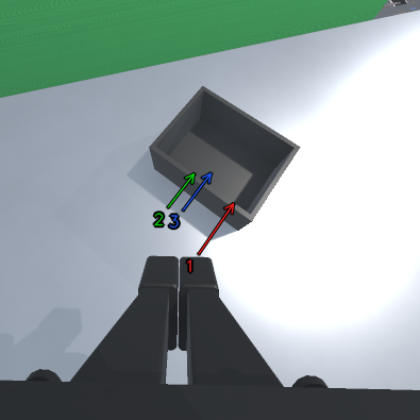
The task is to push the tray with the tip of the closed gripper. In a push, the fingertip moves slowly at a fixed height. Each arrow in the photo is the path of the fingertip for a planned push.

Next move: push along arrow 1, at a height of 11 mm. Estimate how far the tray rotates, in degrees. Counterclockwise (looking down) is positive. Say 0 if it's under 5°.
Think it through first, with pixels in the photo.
The push goes from [198, 254] to [233, 204].
In the photo, it goes mostly up.
The center of mass is at [219, 161]. Projected to the push's height, it's at [218, 165].
The push's line passes right of the center of mass.
Pushing up, right of the center of mass, turns it counterclockwise.
Answer: 18
